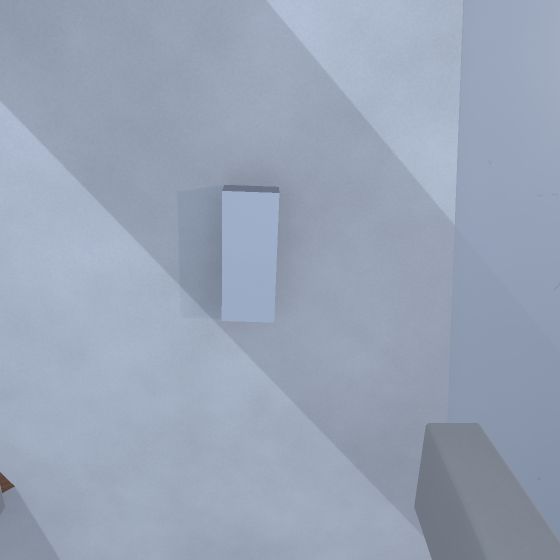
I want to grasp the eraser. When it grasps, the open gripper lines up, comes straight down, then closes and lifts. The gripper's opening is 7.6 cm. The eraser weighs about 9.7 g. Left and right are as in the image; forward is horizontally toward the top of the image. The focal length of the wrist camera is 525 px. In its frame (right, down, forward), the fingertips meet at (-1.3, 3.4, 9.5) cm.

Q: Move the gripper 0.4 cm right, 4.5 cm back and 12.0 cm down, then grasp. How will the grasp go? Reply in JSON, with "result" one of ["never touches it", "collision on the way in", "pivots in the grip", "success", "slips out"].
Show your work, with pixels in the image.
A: Open fingertips: (164, 354) and (343, 355)
Their height above the table: 0.3 cm
Way in: clear.
Between the pads: nothing. They close 1.0 cm to the side of it.
Answer: {"result": "never touches it"}
